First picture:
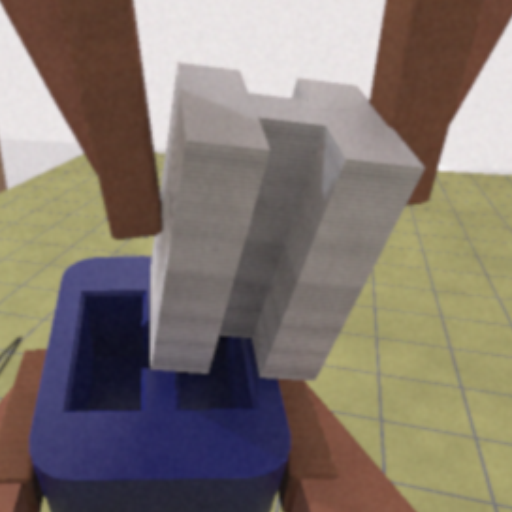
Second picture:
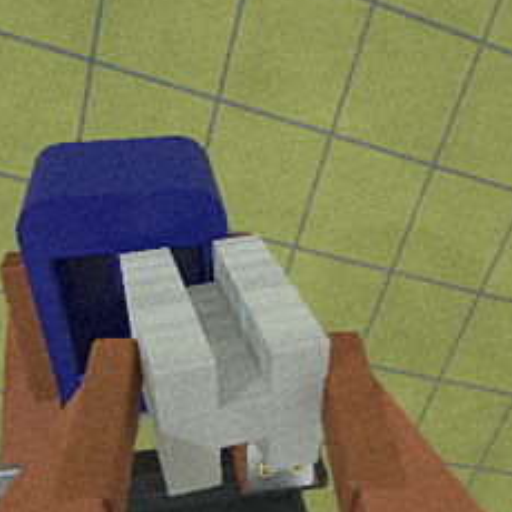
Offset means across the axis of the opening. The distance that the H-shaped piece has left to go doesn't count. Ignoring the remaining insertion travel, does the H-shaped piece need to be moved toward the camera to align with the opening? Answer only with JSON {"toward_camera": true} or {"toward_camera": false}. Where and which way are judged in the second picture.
{"toward_camera": false}
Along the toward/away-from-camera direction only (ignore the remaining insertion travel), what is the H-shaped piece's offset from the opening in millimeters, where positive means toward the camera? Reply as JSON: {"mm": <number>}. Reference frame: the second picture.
{"mm": 3.3}
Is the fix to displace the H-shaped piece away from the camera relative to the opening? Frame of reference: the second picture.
Yes
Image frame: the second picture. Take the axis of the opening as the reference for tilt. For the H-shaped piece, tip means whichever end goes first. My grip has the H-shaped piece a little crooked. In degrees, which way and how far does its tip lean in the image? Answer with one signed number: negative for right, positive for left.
7°
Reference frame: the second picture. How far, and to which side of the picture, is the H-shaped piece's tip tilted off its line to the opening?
7° to the left
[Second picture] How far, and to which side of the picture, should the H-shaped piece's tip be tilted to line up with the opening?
7° to the right
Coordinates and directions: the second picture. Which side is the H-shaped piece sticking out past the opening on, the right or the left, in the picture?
right
